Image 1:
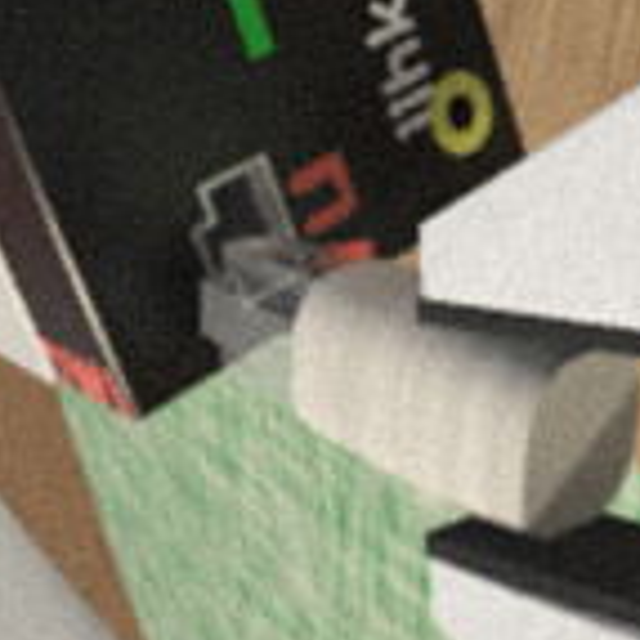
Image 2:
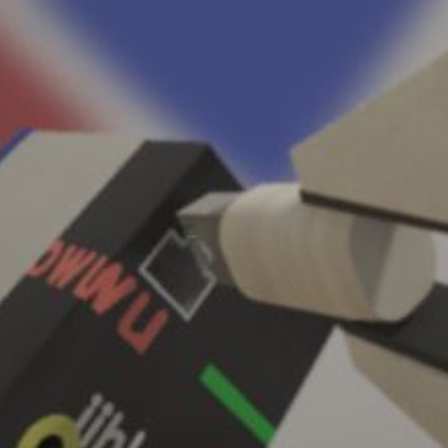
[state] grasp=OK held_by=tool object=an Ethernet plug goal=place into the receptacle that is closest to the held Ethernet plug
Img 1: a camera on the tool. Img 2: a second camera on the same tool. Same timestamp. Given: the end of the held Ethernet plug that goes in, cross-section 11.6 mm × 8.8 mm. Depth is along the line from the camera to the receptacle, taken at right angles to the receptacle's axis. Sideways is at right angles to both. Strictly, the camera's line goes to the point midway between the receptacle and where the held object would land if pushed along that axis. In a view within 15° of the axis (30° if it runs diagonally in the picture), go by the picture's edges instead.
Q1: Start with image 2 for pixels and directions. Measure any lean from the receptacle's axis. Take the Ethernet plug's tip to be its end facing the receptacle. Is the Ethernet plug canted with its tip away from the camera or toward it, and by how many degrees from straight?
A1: Tip away from the camera, 7°
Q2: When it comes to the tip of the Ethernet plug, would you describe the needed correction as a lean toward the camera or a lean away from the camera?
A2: Toward
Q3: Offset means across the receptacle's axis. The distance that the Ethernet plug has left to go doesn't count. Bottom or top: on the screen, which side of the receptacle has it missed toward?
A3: top
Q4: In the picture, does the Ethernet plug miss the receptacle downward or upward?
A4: It misses upward in the picture.
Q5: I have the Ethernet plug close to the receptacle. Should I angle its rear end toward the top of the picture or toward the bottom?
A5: Bottom
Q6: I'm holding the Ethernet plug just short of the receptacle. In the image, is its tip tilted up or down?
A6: Down
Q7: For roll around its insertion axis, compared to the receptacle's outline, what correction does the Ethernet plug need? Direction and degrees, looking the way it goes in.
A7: Counterclockwise 21°
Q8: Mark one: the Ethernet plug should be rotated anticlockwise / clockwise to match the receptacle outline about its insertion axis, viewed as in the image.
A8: anticlockwise
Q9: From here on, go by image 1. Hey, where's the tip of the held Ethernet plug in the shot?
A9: (250, 297)
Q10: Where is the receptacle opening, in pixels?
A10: (254, 231)
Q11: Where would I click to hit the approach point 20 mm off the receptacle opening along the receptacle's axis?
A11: (381, 251)
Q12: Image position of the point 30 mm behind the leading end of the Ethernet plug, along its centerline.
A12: (483, 400)
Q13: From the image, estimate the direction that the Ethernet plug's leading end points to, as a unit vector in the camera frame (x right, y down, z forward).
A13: [-0.63, -0.16, 0.76]
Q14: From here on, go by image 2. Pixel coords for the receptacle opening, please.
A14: (179, 274)
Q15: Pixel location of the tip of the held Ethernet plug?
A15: (206, 236)
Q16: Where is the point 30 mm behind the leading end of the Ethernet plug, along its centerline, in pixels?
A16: (335, 246)
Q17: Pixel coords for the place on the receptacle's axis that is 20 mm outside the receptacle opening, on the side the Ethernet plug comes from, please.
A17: (261, 300)
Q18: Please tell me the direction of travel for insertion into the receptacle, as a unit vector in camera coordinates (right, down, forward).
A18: [-0.67, 0.04, 0.74]
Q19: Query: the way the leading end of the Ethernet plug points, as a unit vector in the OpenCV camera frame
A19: [-0.60, 0.15, 0.79]
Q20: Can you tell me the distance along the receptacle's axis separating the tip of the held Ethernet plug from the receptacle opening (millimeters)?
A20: 5 mm
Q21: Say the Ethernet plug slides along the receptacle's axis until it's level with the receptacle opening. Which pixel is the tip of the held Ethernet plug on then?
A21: (187, 232)
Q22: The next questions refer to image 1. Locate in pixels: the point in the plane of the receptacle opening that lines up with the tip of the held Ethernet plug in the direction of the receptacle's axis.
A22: (222, 290)
